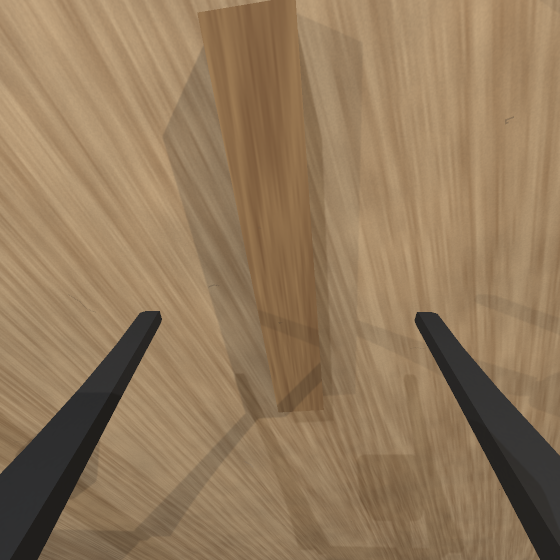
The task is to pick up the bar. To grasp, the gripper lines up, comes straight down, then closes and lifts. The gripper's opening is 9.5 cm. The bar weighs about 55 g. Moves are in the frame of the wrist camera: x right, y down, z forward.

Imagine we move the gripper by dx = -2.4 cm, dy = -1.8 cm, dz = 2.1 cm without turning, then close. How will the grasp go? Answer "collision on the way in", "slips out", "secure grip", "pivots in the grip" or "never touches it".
secure grip

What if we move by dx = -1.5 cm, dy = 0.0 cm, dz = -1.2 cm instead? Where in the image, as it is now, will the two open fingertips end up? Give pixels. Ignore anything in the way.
(103, 319) and (387, 320)

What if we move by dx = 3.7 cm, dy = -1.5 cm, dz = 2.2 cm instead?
(262, 276) and (475, 276)
